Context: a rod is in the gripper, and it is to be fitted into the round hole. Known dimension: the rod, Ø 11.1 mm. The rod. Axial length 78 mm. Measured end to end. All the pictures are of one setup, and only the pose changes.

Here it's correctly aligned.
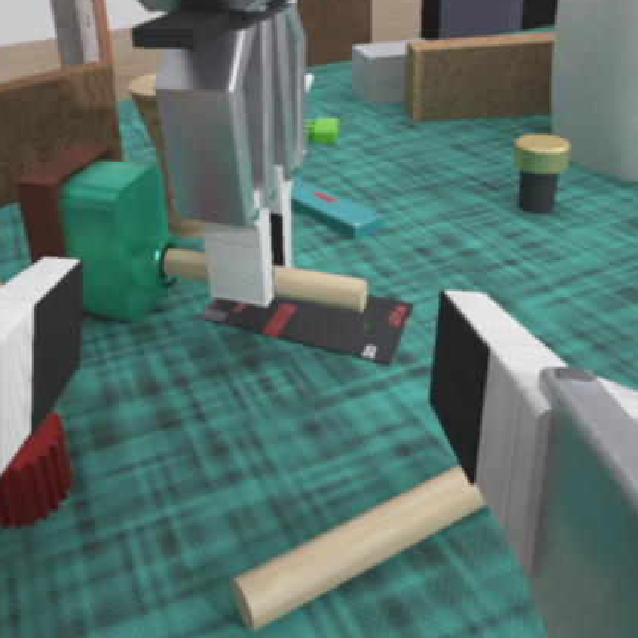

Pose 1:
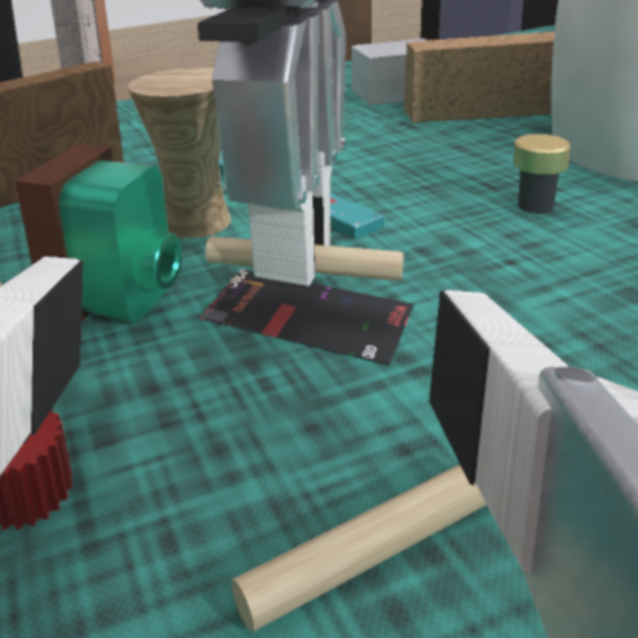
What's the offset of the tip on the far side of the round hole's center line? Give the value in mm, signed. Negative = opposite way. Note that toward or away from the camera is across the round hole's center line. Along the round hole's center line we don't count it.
18.3
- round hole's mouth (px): [169, 261]

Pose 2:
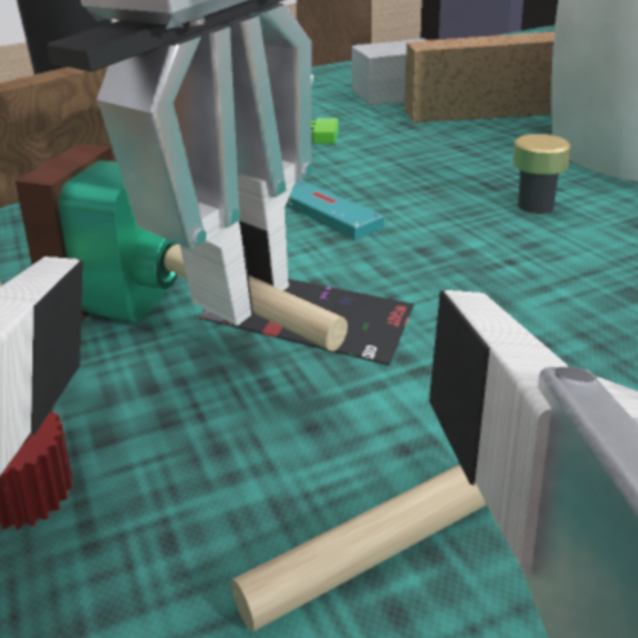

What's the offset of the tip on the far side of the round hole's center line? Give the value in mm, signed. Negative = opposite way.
-1.6
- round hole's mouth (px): [169, 261]

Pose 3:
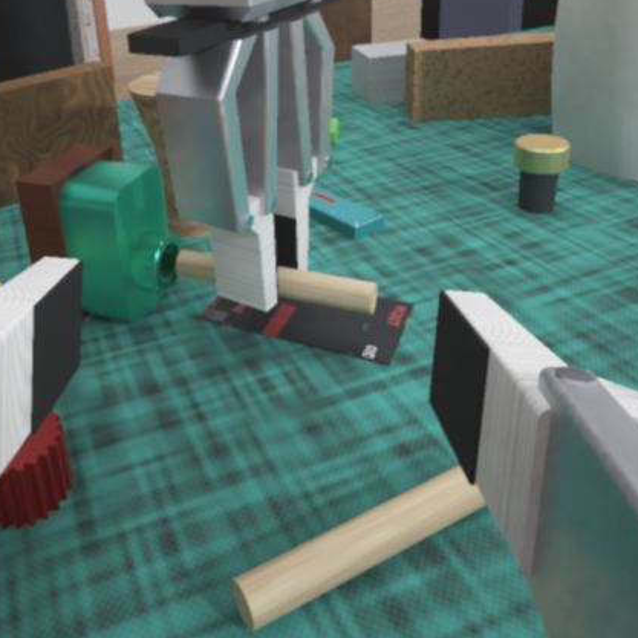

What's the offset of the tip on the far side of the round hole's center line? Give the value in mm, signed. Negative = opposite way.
6.2
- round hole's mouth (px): [169, 261]

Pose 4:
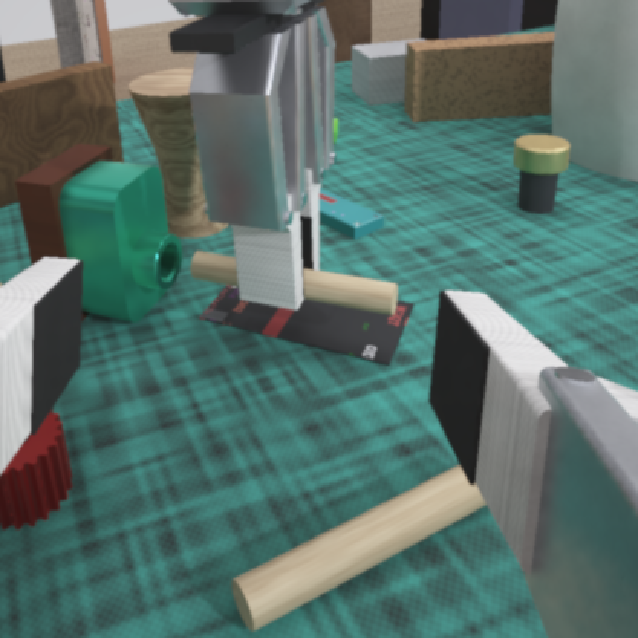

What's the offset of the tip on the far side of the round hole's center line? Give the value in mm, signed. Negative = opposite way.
4.9
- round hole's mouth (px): [169, 261]

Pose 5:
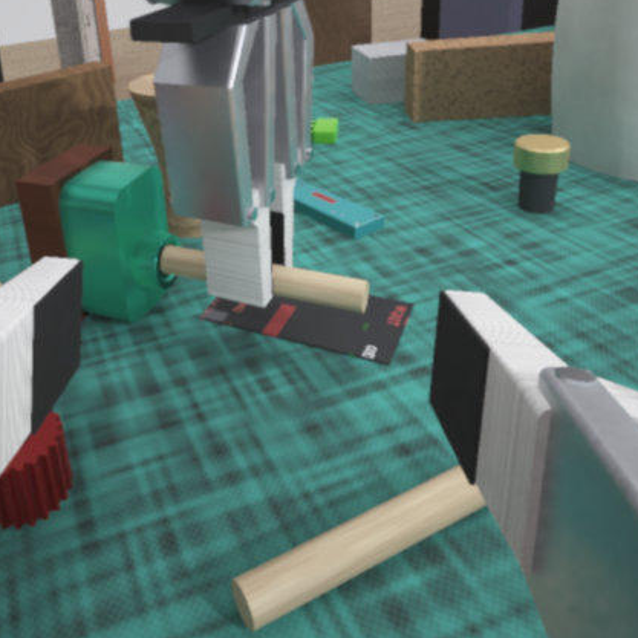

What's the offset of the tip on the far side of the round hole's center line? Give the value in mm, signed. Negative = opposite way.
-5.0
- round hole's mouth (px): [169, 261]

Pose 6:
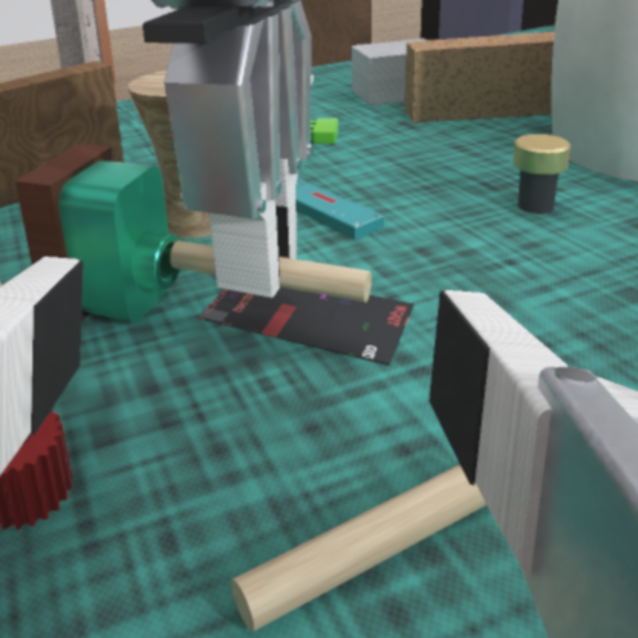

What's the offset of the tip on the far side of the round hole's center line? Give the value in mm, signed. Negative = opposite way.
5.2
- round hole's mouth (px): [169, 261]

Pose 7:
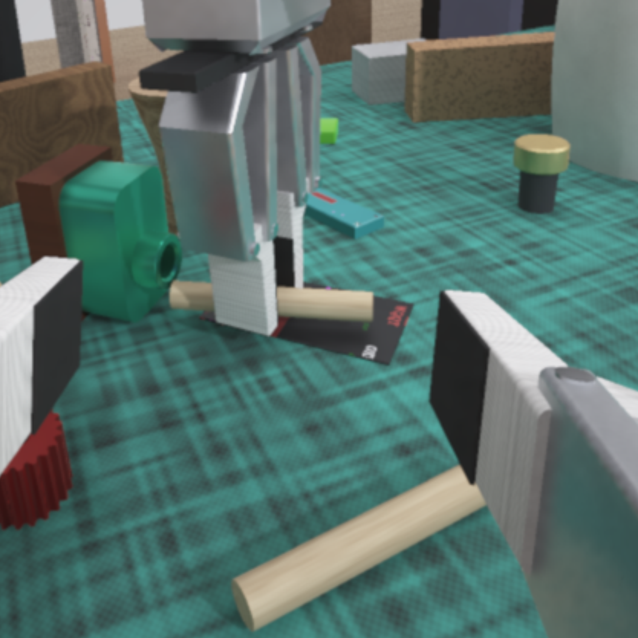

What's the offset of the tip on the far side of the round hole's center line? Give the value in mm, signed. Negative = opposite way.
5.2
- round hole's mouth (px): [169, 261]
